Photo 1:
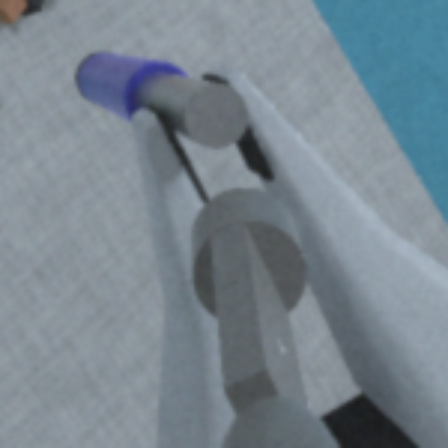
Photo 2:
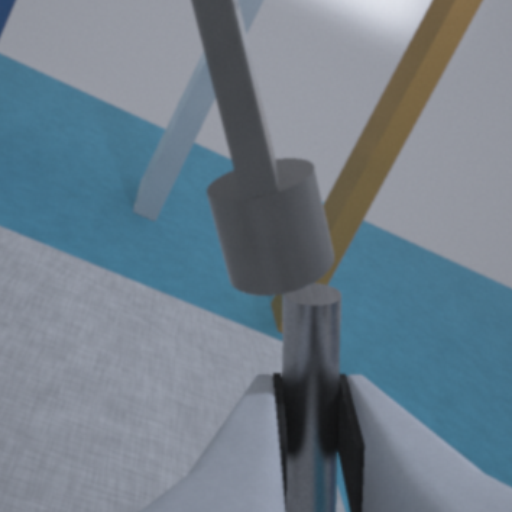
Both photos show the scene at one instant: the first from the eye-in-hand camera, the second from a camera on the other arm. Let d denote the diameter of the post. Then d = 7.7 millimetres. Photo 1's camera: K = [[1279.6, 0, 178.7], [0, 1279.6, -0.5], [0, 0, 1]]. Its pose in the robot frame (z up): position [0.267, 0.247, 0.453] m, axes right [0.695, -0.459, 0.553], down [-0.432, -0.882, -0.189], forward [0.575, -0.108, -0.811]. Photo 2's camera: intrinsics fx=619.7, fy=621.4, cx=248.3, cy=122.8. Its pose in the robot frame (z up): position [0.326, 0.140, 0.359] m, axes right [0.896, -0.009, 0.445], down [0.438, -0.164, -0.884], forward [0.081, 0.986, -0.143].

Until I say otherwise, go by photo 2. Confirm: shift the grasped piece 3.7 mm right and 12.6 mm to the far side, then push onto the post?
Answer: No. Tilt the grasped piece's back end 13 deg right and 7 deg to the far side, pivoting on its leading end. Then make that move, and slide it straight on.
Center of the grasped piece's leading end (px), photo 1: [243, 237]
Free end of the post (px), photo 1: [216, 116]
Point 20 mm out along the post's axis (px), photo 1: [255, 129]
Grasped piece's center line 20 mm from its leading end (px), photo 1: [255, 312]
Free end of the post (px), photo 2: [312, 293]
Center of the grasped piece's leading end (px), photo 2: [282, 268]
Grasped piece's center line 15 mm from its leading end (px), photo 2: [251, 141]
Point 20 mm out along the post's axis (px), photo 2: [314, 143]
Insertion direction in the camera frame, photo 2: [-0.01, 0.99, 0.12]
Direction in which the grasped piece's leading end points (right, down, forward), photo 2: [0.23, 0.95, 0.22]
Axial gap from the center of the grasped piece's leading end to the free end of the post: 7.8 mm
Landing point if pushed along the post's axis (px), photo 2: [281, 335]
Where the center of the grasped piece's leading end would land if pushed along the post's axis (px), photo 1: [229, 226]
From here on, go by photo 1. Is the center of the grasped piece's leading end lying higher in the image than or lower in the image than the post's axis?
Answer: Lower
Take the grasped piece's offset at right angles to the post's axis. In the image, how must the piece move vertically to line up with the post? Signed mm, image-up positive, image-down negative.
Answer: +13.0 mm
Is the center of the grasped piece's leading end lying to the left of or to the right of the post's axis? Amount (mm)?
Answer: 1.5 mm right
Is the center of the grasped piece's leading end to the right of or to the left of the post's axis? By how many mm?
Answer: 1.5 mm right
